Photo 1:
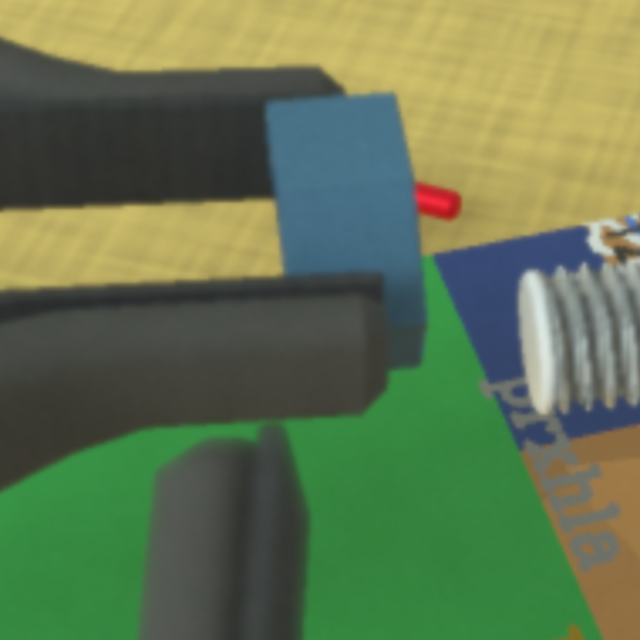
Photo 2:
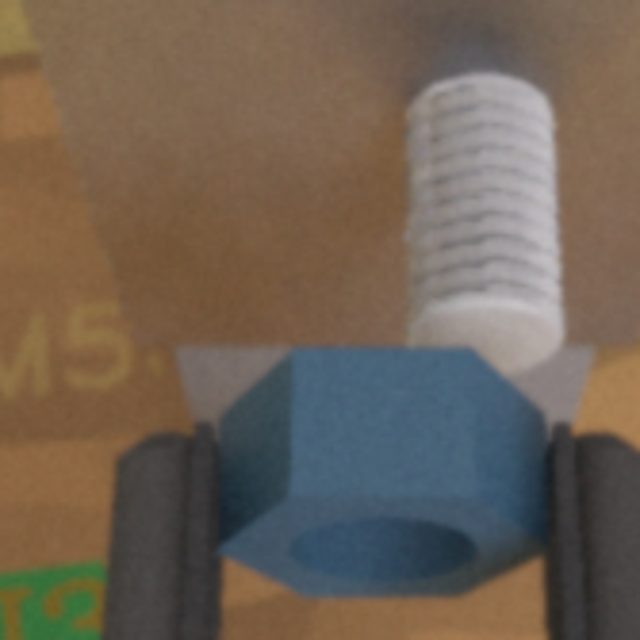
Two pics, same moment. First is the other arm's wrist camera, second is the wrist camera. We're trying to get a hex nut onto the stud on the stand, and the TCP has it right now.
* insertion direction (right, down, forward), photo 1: [0.98, -0.12, 0.15]
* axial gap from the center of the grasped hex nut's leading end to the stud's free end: 8.6 mm
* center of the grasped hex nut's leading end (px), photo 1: (409, 232)
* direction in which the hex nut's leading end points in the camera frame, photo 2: [0.00, -0.93, 0.37]
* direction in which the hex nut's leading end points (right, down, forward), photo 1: [0.98, -0.12, 0.15]
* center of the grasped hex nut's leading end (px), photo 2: (383, 410)
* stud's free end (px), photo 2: (484, 342)
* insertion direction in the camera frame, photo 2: [0.00, -0.93, 0.37]
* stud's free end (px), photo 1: (530, 343)
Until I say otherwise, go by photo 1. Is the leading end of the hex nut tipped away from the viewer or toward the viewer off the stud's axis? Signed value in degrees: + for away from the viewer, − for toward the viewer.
0
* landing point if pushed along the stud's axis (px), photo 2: (383, 299)
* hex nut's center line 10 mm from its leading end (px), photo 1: (284, 244)
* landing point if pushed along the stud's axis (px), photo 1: (515, 221)
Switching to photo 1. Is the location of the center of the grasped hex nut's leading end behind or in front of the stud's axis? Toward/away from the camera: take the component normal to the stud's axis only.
behind
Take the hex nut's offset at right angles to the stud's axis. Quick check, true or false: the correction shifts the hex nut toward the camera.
True
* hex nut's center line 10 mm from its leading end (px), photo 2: (383, 548)
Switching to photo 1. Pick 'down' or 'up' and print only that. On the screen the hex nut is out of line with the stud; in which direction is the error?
up
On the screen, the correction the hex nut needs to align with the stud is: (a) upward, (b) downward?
(b) downward
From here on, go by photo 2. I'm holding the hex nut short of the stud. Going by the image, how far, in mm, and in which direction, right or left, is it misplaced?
7.3 mm, left
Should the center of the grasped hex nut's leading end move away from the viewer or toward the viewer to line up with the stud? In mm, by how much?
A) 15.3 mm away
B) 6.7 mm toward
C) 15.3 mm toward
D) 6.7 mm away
D
